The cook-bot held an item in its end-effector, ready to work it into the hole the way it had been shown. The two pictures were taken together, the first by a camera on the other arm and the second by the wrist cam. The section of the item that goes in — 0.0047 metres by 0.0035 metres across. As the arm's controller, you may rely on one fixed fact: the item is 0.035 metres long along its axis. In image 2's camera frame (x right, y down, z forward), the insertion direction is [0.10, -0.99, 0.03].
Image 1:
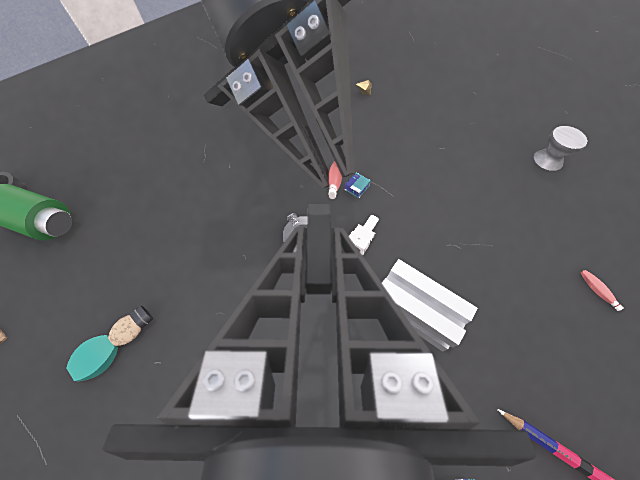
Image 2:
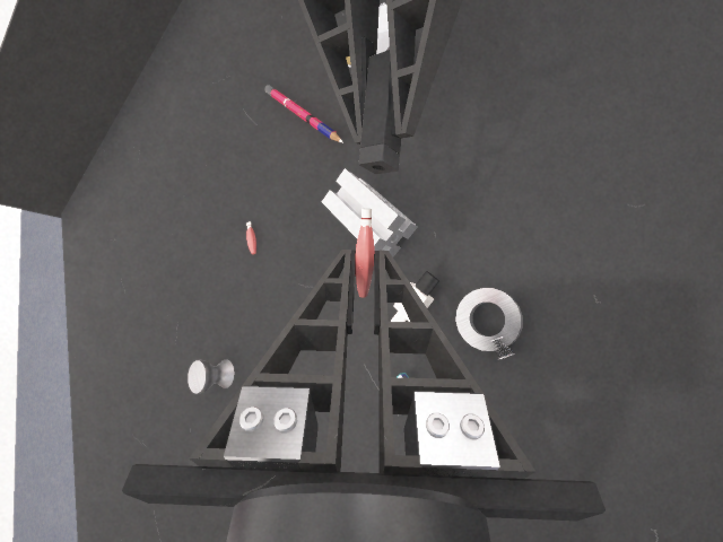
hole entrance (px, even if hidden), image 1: x=319, y=211
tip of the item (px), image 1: x=332, y=195
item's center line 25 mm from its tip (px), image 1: x=336, y=170
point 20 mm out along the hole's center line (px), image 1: x=319, y=180
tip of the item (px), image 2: x=366, y=208
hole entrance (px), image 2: x=378, y=167
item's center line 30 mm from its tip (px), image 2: x=363, y=284
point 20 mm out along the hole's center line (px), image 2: x=373, y=223
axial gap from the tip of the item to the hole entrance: 14 mm
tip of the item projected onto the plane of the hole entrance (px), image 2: x=370, y=173
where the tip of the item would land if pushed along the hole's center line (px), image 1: x=332, y=217

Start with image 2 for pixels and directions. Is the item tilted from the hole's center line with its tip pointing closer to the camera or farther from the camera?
closer

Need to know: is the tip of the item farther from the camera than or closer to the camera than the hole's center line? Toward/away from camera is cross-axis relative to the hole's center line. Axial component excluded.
farther

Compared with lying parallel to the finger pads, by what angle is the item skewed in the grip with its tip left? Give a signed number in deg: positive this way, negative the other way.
-1

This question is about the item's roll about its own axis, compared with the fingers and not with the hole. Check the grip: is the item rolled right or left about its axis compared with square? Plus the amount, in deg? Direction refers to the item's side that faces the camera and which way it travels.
Can't tell exactly from this view: probably between 35 degrees left and 4 degrees left. I'd look again from closer, or from another side.

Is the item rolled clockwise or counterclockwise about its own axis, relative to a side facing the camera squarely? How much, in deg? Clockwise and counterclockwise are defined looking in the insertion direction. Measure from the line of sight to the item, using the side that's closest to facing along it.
Unclear from this view: probably between 14 degrees clockwise and 29 degrees counterclockwise. A closer look or another angle would help.

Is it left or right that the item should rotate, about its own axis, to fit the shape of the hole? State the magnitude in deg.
Can't tell exactly from this view: probably between 27 degrees left and 3 degrees right. I'd look again from closer, or from another side.

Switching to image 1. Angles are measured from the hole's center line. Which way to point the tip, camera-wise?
Away from the camera.

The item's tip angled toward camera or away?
toward
